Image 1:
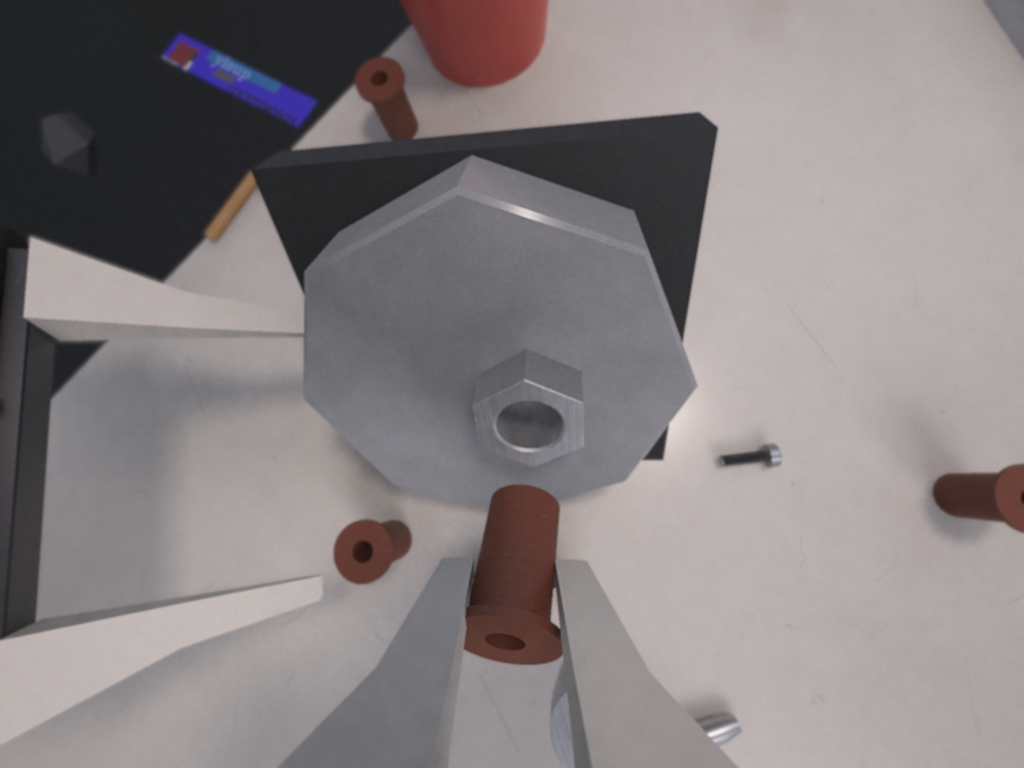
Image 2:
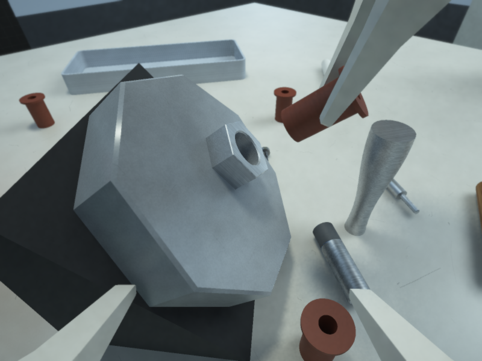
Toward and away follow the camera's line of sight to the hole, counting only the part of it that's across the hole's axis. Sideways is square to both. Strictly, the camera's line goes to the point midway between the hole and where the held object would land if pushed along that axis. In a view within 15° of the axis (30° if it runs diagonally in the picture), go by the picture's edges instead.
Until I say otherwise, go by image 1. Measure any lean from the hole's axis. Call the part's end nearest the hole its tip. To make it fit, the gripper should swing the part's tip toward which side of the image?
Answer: Left
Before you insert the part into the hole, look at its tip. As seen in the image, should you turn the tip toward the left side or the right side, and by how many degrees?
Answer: The left side, 5 degrees
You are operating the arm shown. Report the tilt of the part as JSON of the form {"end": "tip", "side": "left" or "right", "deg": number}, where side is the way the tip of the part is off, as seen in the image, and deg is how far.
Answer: {"end": "tip", "side": "right", "deg": 5}
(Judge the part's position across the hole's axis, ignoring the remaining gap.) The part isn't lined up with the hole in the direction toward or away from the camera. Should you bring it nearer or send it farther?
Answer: Nearer
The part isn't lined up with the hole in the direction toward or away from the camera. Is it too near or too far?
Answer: Too far
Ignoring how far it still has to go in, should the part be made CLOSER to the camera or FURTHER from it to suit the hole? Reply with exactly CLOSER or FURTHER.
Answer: CLOSER
